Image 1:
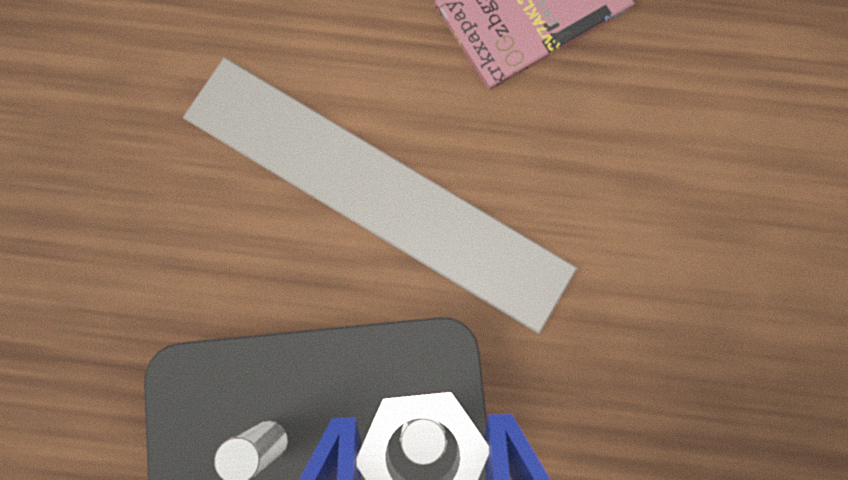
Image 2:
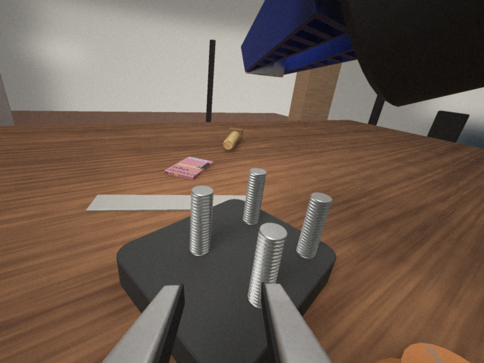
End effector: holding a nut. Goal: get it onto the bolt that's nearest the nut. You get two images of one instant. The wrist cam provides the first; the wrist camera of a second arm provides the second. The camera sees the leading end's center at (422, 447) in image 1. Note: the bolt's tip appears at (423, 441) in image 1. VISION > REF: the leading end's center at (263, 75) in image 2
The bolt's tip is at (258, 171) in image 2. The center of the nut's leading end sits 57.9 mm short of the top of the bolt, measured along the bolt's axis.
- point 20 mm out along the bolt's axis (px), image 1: (423, 453)
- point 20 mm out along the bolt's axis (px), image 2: (262, 141)
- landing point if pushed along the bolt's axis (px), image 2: (251, 168)
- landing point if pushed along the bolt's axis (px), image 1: (422, 416)
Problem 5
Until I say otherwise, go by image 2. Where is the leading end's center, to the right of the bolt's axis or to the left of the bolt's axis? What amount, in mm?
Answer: left, 5.0 mm
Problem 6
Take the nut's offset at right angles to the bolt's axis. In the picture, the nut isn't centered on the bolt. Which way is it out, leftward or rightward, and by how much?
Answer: Leftward, 5.0 mm
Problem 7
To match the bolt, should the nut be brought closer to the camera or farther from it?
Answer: Closer
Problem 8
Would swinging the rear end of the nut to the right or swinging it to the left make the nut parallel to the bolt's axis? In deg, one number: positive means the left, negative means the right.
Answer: 0.0
